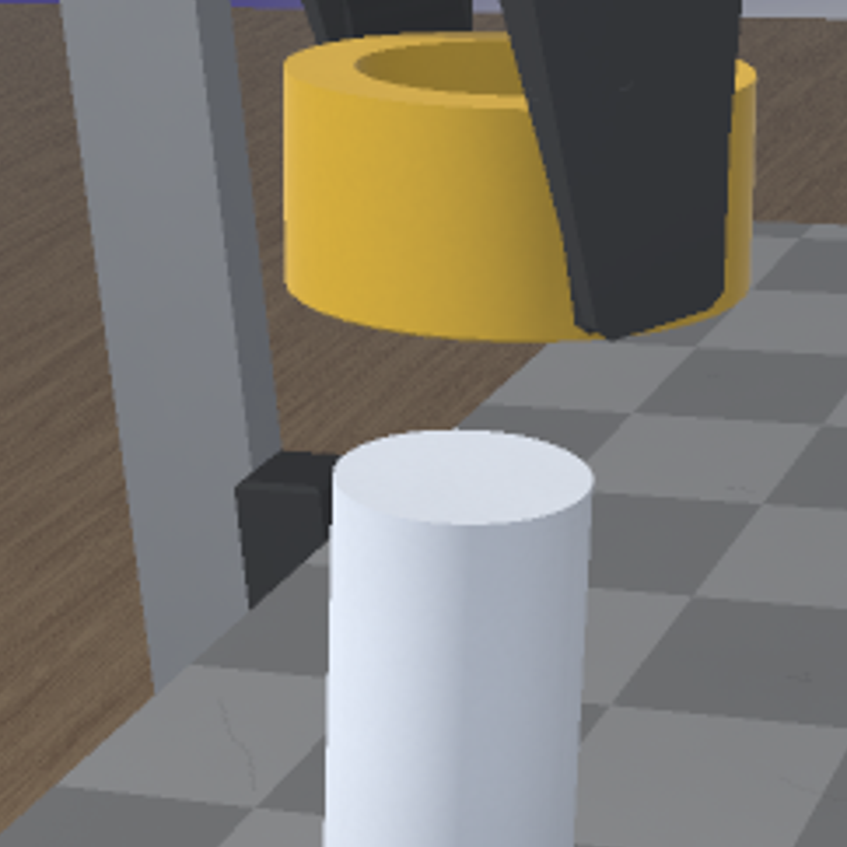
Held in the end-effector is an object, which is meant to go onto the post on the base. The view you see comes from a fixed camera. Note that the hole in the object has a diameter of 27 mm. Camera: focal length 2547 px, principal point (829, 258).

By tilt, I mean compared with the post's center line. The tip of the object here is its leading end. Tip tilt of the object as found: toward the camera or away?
As found, the tip is tilted 3° toward the camera.
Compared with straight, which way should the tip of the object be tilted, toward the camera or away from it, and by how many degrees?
Away from the camera, 3°
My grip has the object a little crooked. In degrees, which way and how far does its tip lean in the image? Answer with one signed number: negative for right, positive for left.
-2°
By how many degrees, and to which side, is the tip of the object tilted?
2° to the right
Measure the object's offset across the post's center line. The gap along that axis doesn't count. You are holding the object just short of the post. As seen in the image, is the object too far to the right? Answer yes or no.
Yes
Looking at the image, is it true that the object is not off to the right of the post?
No
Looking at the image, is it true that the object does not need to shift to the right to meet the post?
Yes
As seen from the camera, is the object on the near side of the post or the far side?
near
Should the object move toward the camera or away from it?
away
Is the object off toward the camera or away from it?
toward
